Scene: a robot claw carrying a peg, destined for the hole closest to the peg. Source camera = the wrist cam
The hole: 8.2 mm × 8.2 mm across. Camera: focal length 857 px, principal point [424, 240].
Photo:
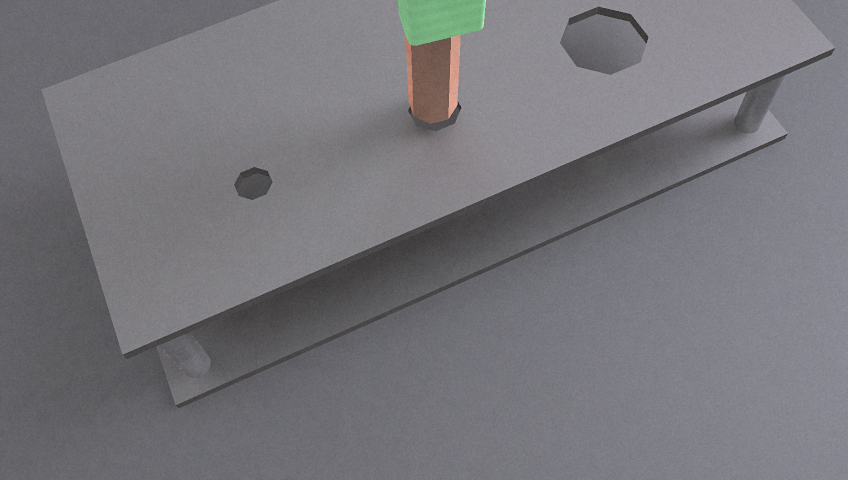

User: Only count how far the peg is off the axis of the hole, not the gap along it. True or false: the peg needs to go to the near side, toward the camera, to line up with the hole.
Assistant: False

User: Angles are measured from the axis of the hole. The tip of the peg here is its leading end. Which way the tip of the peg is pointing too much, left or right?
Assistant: It points too much to the left.

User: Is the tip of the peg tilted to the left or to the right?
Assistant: The tip is tilted to the left.

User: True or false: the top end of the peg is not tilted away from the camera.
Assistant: True

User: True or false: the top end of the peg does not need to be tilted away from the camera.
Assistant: False

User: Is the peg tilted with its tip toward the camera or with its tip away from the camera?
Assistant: It's tilted 4° with its tip away from the camera.
